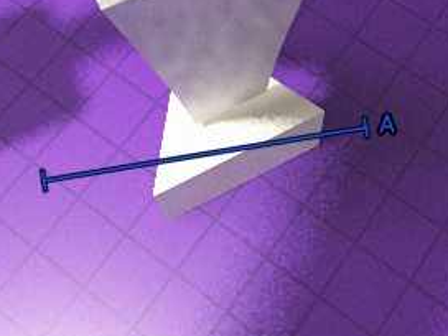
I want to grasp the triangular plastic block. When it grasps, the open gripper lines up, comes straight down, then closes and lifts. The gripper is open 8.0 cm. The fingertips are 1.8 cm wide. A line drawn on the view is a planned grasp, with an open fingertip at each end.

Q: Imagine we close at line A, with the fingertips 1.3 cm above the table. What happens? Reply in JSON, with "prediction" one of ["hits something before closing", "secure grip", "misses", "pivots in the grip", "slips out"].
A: {"prediction": "secure grip"}
